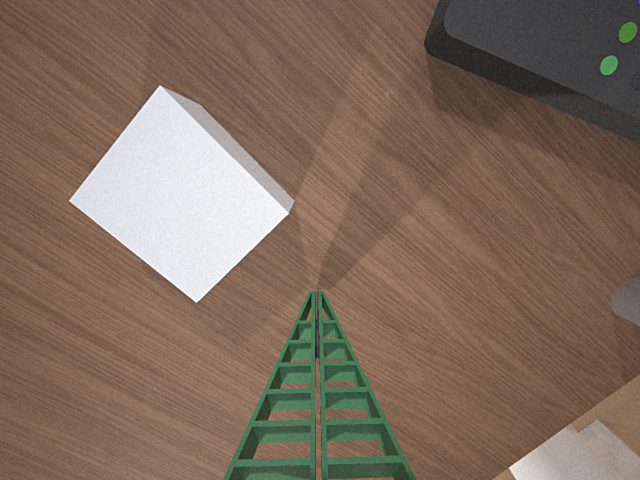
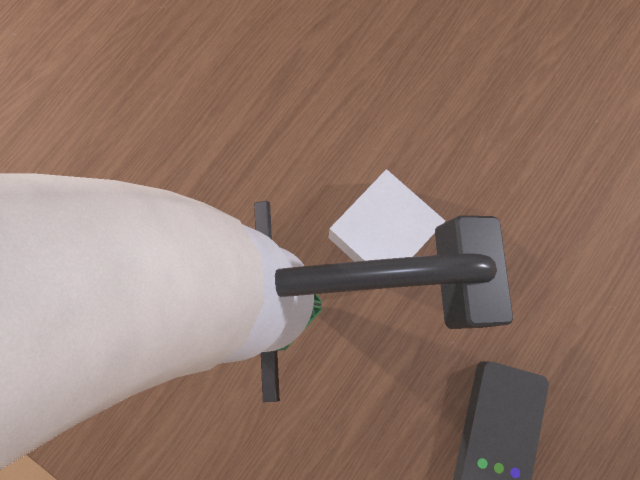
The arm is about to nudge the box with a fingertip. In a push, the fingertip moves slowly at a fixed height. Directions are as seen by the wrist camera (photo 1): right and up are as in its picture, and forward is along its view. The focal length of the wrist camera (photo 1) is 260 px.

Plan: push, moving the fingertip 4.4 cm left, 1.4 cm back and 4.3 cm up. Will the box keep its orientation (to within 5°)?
Yes.

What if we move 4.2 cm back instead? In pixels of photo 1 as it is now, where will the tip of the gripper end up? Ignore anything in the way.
[315, 320]

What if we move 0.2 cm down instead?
[316, 300]

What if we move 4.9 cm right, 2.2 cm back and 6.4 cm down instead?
[415, 436]
